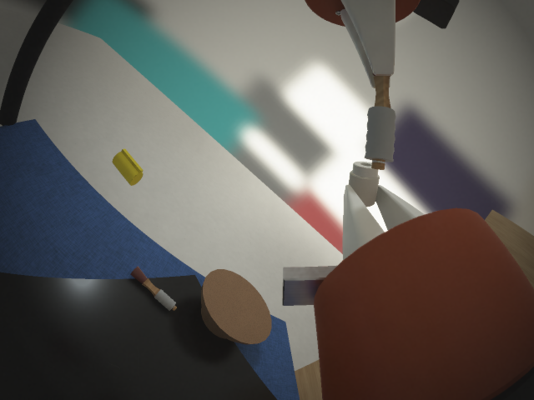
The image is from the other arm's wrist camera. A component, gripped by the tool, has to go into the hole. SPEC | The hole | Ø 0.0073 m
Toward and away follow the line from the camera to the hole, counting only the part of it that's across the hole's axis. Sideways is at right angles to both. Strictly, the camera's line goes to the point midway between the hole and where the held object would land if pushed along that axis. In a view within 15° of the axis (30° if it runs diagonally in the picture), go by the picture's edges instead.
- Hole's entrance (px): (366, 164)
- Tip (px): (377, 169)
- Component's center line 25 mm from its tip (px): (381, 122)
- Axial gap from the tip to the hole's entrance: 4 mm
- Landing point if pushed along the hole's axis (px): (376, 177)

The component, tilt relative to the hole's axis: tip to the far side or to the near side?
Near side

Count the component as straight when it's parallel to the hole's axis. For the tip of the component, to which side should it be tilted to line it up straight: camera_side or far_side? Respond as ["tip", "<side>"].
["tip", "far_side"]

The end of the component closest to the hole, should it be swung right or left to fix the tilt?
It should be swung left.

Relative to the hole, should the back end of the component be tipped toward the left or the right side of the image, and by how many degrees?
Toward the right side, 2 degrees

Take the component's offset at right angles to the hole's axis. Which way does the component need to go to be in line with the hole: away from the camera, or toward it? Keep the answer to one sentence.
It needs to go away from the camera.
